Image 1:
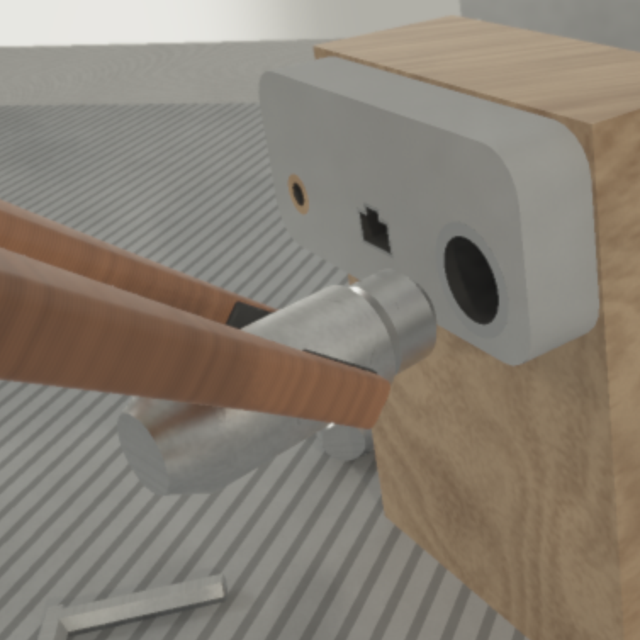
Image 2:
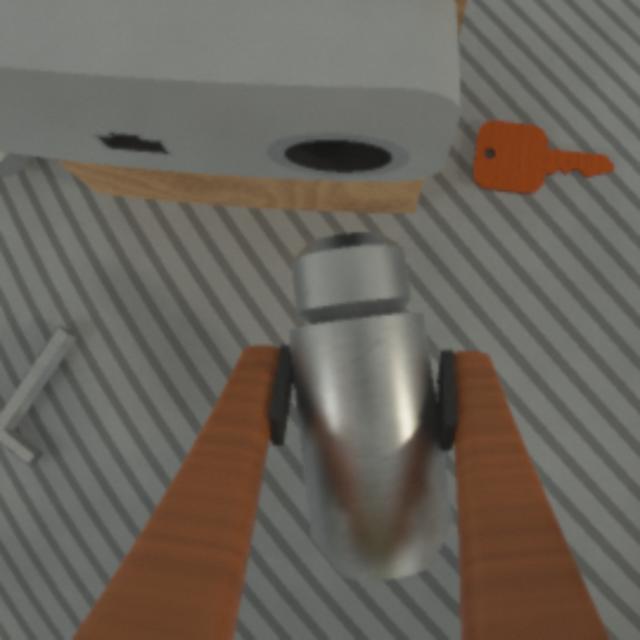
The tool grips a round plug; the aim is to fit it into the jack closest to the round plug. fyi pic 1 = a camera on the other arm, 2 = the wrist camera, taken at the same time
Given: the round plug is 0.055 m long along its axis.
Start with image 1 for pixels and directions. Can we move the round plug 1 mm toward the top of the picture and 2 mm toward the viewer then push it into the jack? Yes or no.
No. That move goes the wrong way. Tilt the round plug's rear end 5° toward the top of the picture and 8° away from the viewer, pivoting on its tip. Shift the round plug 1 mm toward the top of the picture and 2 mm away from the viewer. Then push it straight in.
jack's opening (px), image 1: (470, 280)
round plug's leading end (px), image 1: (413, 309)
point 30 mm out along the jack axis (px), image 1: (335, 334)
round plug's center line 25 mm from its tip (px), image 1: (305, 367)
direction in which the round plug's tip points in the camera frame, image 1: [0.64, -0.32, 0.70]
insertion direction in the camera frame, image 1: [0.76, -0.28, 0.59]
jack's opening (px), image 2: (338, 157)
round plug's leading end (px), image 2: (345, 240)
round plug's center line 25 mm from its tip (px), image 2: (364, 389)
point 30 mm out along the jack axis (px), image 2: (328, 331)
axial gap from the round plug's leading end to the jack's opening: 15 mm
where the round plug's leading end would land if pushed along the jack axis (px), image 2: (349, 157)
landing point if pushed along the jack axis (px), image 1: (476, 283)
